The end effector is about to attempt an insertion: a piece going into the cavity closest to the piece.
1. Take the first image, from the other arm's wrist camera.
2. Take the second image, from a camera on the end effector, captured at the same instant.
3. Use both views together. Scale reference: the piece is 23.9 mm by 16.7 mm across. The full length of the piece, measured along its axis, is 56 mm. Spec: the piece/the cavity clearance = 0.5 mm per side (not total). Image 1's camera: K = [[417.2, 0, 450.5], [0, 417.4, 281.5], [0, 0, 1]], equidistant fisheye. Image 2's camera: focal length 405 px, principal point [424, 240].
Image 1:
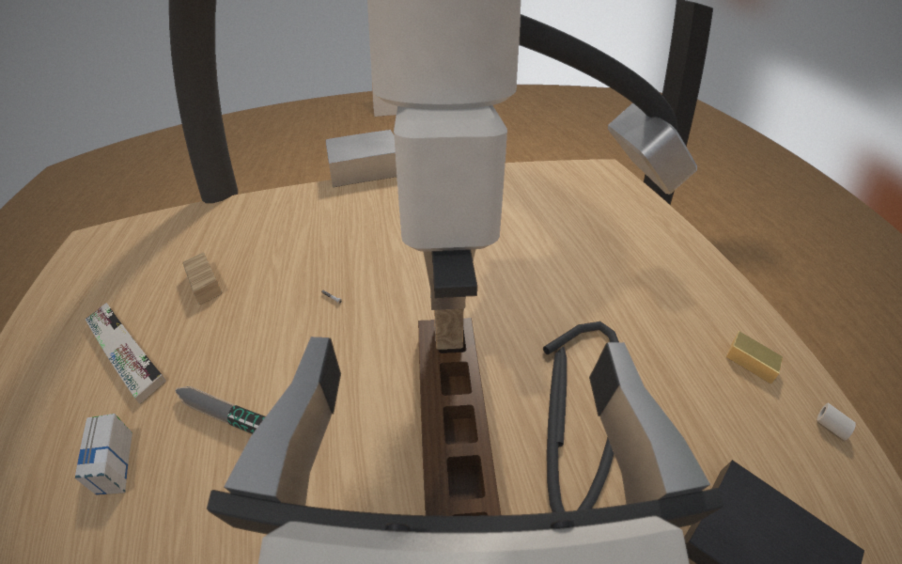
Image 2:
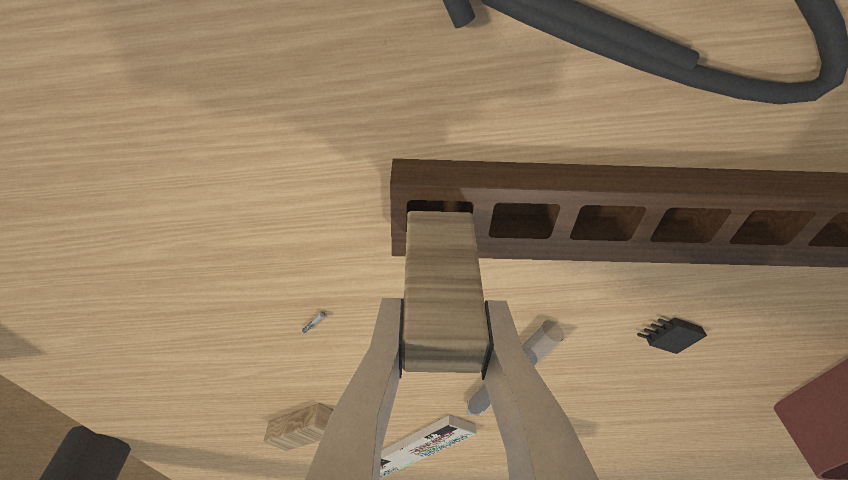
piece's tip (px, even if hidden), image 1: [448, 335]
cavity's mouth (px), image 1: [451, 338]
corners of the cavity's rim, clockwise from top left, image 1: [436, 325], [463, 324], [466, 352], [438, 353]
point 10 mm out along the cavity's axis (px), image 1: [451, 327]
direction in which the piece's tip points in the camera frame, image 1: [0.00, 0.77, 0.64]
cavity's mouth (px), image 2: [439, 219]
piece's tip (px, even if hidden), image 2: [438, 227]
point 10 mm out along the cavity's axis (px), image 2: [439, 237]
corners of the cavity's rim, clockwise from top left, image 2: [406, 199], [474, 201], [469, 237], [406, 235]
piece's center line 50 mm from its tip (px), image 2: [443, 341]
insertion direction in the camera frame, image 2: [0.00, -0.69, 0.73]
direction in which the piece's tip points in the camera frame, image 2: [0.00, -0.69, 0.73]
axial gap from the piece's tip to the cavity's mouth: 2.5 mm
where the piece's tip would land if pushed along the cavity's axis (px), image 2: [438, 222]
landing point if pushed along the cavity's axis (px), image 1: [448, 338]

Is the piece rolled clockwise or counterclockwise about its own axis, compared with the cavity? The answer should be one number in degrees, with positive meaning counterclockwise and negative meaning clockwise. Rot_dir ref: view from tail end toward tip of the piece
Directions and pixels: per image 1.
0

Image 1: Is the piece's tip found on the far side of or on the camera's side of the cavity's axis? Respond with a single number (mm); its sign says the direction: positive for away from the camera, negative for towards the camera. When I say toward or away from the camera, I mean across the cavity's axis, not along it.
-0.1

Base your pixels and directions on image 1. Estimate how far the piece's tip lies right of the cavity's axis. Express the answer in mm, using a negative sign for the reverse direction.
-1.9

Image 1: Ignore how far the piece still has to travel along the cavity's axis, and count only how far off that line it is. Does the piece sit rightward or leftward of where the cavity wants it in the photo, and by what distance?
Leftward, 1.9 mm

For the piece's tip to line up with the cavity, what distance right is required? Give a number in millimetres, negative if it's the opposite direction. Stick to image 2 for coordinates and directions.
0.2
